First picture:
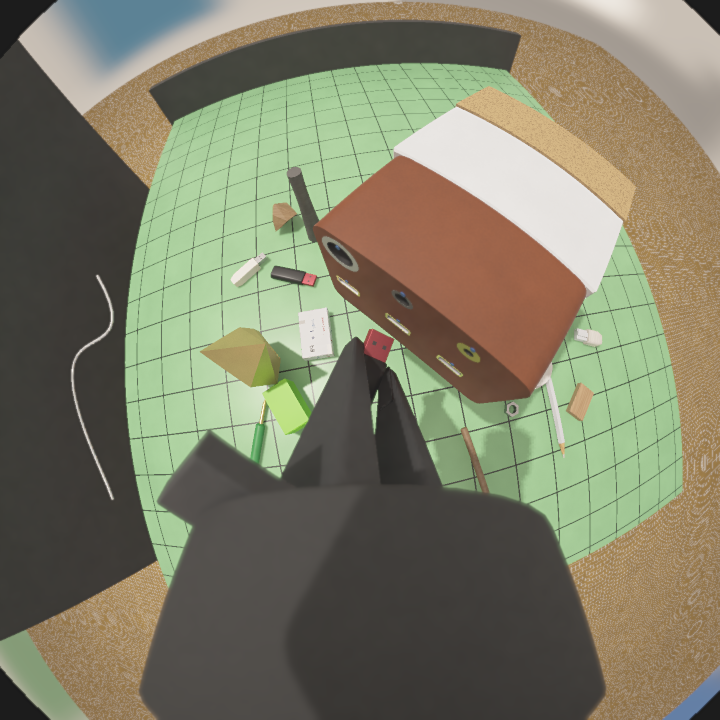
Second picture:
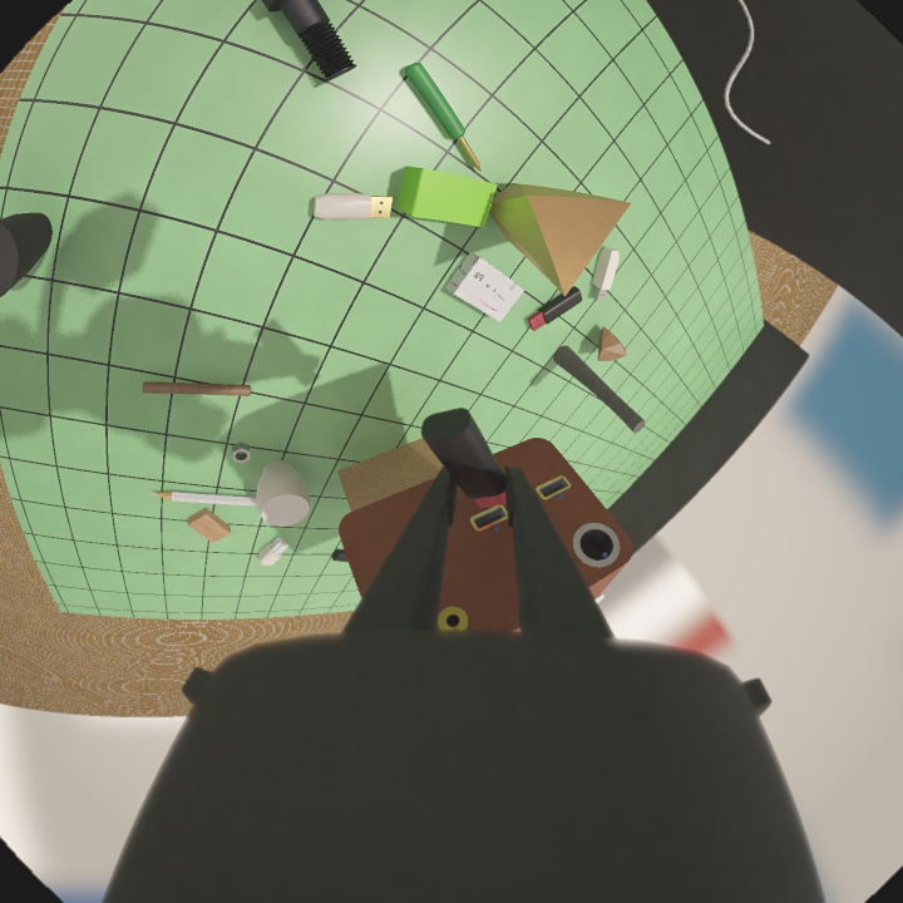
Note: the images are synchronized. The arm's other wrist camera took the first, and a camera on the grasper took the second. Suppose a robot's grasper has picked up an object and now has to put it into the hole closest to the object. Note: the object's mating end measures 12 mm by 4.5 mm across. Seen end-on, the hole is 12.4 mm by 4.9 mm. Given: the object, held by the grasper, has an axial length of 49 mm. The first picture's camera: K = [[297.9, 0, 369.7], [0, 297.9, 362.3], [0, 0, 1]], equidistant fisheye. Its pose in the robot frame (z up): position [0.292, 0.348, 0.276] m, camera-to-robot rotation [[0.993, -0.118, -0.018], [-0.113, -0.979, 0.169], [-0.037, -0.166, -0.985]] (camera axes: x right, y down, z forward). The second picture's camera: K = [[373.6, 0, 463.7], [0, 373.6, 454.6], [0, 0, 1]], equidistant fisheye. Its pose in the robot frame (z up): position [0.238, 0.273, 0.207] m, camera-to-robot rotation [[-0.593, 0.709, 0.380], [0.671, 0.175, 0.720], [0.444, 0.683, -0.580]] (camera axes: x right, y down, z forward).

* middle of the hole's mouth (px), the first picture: (397, 324)
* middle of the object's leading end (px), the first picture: (381, 333)
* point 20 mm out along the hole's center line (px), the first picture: (369, 357)
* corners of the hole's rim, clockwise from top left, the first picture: (387, 314), (408, 331), (407, 334), (387, 317)
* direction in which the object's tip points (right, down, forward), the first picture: [0.36, -0.93, 0.09]
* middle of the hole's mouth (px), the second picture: (489, 517)
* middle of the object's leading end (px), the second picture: (495, 501)
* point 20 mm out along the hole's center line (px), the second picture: (491, 488)
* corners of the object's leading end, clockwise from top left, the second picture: (479, 498), (510, 493), (510, 504), (479, 508)
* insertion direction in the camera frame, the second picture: [0.03, 0.64, 0.77]
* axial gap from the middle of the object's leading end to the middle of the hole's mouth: 8 mm
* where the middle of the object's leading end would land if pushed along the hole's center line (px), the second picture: (494, 511)
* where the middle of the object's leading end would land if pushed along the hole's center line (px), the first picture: (392, 321)
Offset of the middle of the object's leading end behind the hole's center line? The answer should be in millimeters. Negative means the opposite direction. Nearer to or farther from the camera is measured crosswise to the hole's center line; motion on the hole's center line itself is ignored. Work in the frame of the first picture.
2
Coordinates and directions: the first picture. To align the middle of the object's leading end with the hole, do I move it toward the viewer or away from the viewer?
toward
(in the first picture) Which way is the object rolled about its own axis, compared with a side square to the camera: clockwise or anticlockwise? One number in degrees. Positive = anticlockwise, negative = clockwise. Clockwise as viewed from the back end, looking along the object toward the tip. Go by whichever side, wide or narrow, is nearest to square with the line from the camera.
-23
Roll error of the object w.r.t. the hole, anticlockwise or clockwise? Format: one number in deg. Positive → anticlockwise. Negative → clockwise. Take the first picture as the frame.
-29
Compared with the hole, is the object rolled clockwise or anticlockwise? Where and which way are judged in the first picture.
clockwise
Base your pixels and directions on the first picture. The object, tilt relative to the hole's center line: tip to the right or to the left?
left
